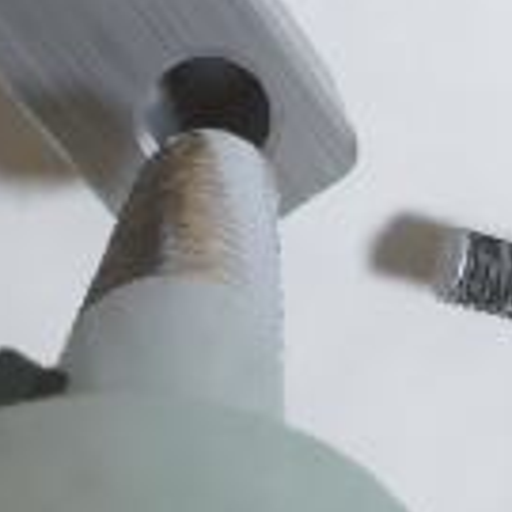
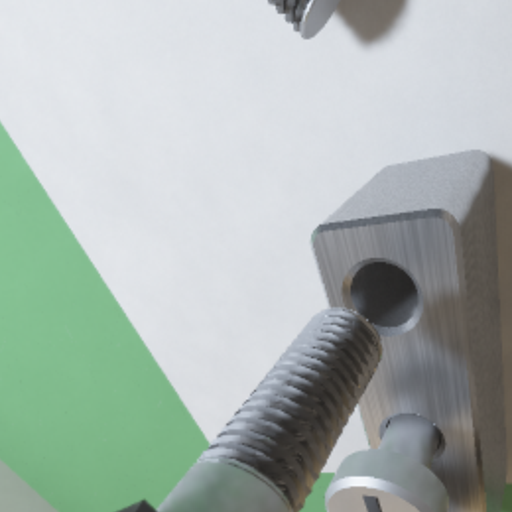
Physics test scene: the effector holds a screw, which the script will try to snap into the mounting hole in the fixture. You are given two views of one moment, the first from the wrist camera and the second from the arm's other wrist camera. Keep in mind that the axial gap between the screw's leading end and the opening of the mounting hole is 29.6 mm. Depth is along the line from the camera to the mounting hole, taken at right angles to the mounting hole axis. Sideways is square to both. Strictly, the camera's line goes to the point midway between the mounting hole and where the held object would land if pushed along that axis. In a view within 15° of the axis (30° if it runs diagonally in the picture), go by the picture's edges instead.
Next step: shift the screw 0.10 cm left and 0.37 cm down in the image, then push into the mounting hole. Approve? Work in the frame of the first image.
Not yet. That move goes the wrong way. Shift the screw 0.10 cm left and 0.37 cm up in the image. Then push it straight in.
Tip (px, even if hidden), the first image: (208, 193)
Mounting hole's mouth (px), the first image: (209, 118)
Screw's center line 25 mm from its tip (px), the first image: (195, 263)
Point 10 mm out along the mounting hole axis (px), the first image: (206, 133)
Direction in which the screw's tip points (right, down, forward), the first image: [-0.21, -0.30, 0.93]
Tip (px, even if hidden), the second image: (345, 342)
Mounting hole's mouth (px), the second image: (381, 299)
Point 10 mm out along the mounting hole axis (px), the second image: (370, 316)
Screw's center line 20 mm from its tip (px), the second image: (312, 392)
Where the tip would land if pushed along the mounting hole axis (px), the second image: (382, 287)
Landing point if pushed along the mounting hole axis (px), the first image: (217, 138)
